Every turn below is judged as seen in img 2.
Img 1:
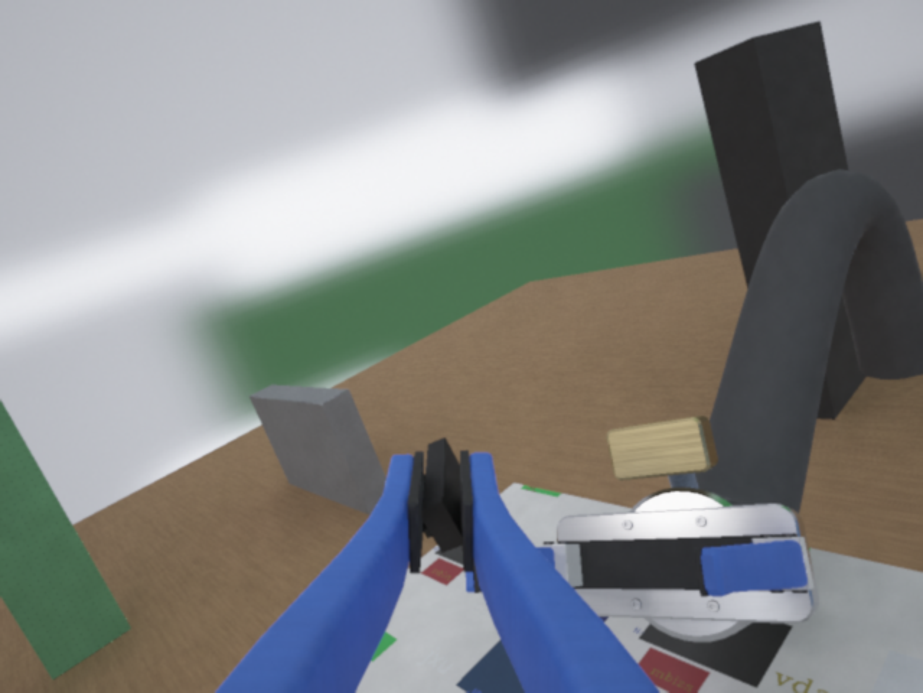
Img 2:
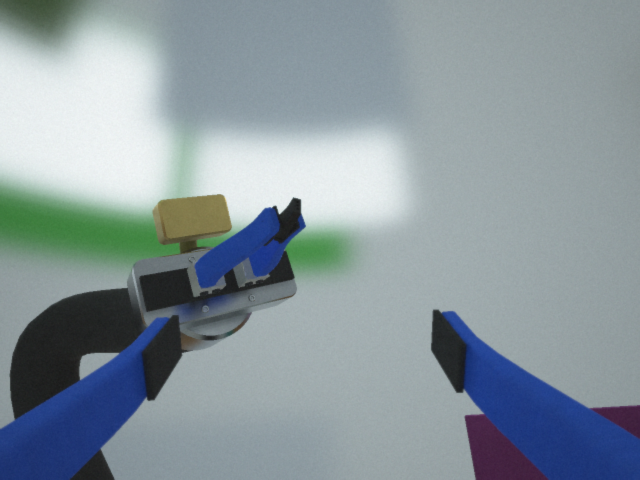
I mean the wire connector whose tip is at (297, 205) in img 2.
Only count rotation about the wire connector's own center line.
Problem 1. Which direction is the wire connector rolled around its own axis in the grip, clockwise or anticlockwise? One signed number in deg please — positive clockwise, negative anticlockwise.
23.9

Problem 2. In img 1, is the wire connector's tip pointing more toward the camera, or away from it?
away

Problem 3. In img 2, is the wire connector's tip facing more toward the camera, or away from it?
toward
